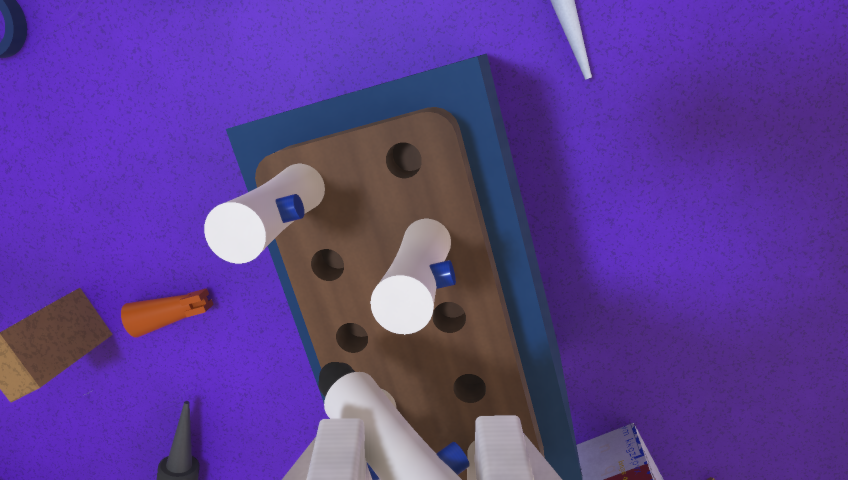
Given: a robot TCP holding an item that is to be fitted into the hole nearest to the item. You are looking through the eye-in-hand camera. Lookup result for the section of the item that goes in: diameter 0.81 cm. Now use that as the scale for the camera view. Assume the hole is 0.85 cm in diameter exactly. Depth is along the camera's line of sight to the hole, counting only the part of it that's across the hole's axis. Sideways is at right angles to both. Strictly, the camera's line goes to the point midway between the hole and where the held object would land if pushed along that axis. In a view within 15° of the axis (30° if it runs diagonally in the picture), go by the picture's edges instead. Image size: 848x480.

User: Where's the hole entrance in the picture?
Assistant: (352, 338)

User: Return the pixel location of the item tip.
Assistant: (330, 372)

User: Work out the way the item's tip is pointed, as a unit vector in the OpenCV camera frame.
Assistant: [-0.54, -0.35, 0.76]

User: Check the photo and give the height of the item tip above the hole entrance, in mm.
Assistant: 26.1 mm

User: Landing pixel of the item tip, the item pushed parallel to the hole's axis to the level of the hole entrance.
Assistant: (357, 322)

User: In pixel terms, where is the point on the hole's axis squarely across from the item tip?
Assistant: (324, 390)

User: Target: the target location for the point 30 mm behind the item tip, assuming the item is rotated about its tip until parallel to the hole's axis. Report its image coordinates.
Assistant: (284, 458)

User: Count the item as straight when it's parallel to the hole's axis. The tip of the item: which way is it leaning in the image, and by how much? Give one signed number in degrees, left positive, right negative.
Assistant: 38°

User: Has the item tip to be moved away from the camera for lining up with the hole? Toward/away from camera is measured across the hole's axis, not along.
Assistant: yes

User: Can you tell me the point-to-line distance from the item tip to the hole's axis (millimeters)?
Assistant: 4.7 mm
